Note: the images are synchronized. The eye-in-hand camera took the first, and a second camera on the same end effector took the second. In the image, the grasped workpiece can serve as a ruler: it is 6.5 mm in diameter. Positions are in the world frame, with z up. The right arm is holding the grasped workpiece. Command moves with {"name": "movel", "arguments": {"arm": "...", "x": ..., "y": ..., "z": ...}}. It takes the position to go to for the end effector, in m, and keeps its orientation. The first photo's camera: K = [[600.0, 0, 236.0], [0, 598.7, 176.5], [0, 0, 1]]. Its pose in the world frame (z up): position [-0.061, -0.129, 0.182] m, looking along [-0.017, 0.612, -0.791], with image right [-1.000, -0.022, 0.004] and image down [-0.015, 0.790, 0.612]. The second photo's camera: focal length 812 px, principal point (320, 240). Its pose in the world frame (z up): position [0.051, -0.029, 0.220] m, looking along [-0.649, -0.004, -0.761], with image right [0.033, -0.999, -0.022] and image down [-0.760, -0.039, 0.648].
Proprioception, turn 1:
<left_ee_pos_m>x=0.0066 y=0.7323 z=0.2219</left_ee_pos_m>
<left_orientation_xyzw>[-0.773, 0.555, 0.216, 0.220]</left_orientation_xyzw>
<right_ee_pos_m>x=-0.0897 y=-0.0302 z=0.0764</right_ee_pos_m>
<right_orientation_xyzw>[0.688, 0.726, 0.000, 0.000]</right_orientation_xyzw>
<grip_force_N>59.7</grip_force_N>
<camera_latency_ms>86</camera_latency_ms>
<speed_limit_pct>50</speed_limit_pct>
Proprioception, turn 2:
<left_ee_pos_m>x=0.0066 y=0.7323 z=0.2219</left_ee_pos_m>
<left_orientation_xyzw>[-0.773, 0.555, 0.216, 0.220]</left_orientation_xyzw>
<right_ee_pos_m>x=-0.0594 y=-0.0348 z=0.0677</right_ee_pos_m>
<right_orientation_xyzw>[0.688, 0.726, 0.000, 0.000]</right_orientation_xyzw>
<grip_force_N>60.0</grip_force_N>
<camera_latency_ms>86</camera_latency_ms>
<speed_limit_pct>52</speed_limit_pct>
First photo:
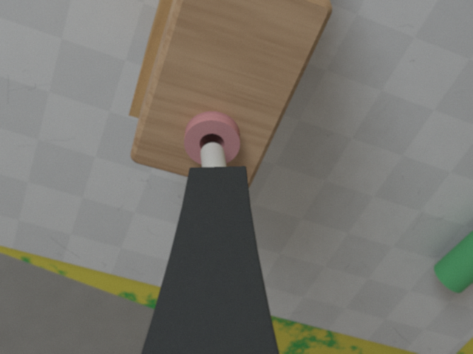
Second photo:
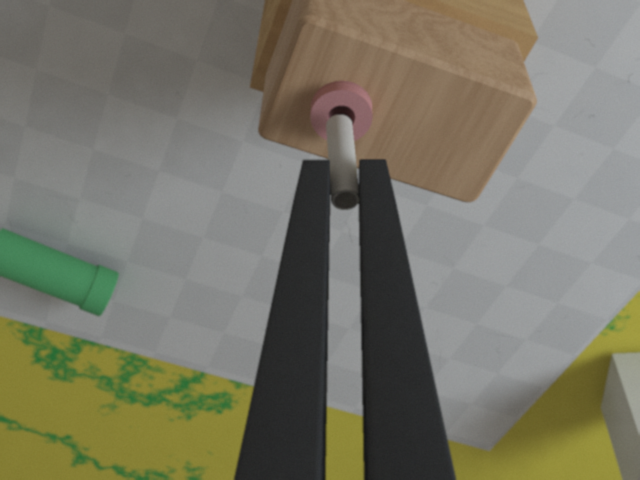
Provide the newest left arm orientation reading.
[-0.773, 0.555, 0.216, 0.220]

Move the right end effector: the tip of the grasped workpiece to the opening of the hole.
{"name": "movel", "arguments": {"arm": "right", "x": -0.0592, "y": -0.0354, "z": 0.0643}}

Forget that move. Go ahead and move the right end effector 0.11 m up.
{"name": "movel", "arguments": {"arm": "right", "x": -0.0594, "y": -0.0348, "z": 0.1777}}

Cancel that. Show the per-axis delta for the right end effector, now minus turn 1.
x=0.0303 y=-0.0046 z=-0.0087
